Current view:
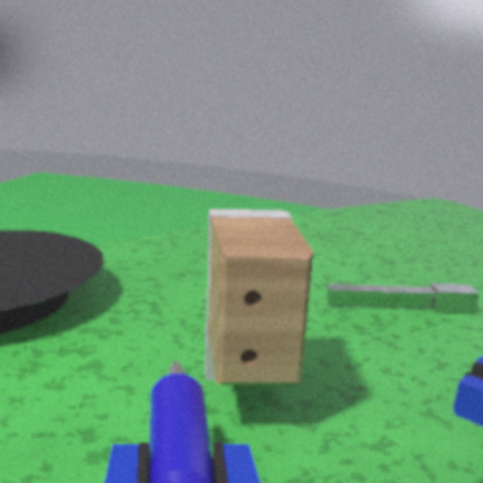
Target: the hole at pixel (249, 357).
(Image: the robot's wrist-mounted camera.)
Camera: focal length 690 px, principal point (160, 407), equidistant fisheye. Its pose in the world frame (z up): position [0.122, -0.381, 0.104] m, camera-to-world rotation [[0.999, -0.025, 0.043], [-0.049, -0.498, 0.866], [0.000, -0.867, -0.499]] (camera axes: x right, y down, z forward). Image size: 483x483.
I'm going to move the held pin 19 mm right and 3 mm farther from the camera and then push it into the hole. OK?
Yes. It's already straight, so go ahead.

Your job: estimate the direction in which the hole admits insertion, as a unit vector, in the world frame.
[0.05, 1.00, 0.00]

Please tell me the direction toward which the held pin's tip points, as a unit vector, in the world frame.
[0.05, 1.00, 0.00]
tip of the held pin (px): (175, 360)
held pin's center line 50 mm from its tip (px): (181, 472)
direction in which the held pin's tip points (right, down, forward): [0.00, -0.50, 0.87]
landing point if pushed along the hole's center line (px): (175, 356)
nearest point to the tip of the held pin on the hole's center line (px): (250, 360)
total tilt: 0°
